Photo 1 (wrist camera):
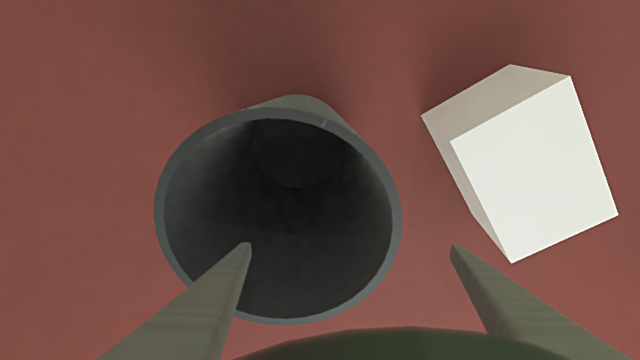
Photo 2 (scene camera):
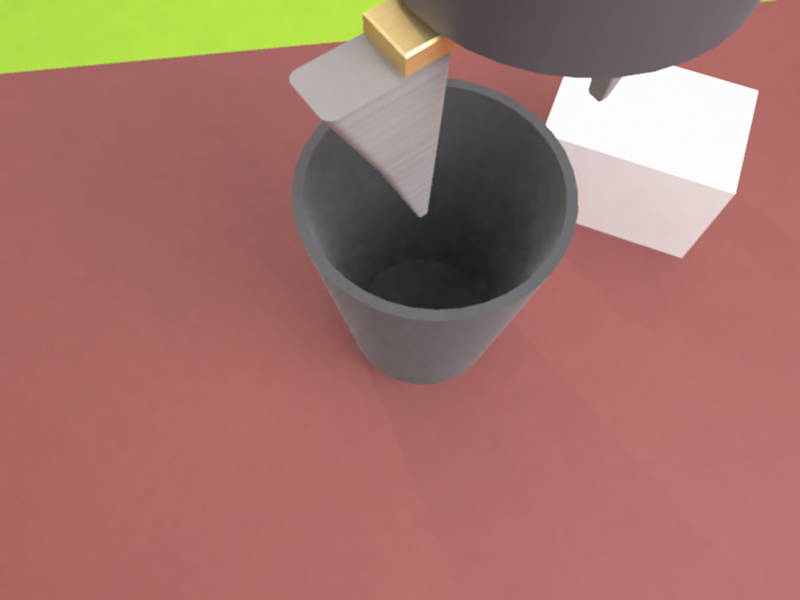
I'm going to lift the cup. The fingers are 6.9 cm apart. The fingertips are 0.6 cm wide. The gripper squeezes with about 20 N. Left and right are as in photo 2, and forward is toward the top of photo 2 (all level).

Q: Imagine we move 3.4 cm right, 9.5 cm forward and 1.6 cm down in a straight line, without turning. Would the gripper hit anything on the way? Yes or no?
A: Yes
